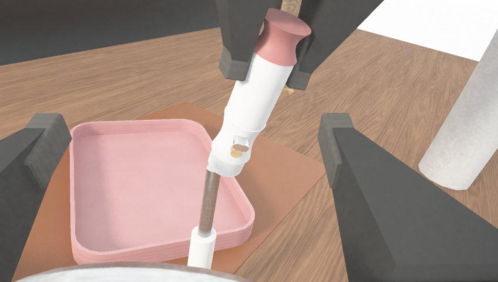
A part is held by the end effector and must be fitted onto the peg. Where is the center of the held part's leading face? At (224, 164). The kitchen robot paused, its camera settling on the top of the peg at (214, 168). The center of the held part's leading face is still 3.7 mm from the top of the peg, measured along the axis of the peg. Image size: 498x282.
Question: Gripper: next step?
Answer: Swing the part's back end 10° to the left and 10° away from the viewer, pivoting on its leading end. Shift the part 4.7 mm to the left and 1.0 mm away from the viewer. Then guide it straight on.

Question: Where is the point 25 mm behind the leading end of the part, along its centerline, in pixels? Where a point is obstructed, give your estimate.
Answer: (242, 124)

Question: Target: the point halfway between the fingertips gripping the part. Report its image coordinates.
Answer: (262, 79)

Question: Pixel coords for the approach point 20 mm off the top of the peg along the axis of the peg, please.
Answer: (219, 131)

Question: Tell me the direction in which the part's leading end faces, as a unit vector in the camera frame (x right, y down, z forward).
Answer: [-0.33, 0.72, 0.61]

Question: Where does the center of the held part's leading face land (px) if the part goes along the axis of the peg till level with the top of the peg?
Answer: (223, 170)

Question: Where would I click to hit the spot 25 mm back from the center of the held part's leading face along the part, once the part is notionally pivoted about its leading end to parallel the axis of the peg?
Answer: (233, 116)
